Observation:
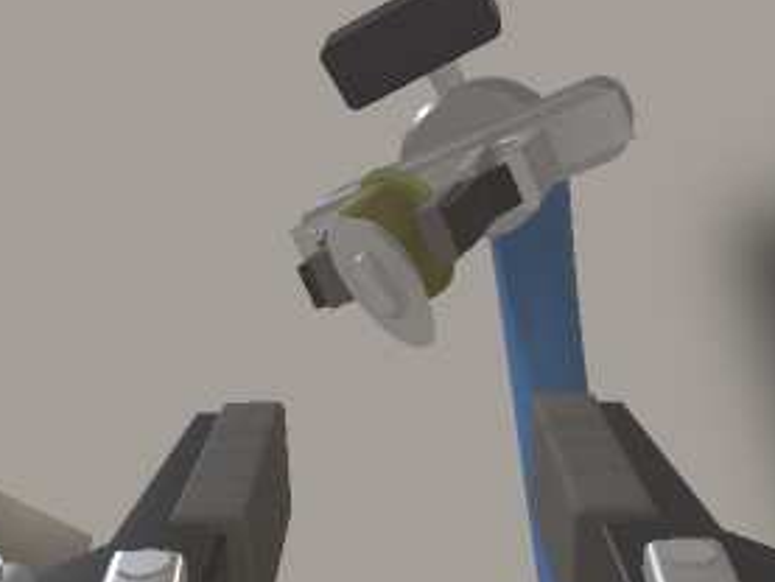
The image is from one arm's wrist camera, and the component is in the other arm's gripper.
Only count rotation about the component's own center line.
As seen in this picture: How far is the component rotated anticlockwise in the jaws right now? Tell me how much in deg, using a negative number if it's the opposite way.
+8
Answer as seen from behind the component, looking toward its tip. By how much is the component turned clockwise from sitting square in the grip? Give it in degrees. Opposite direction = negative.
+8
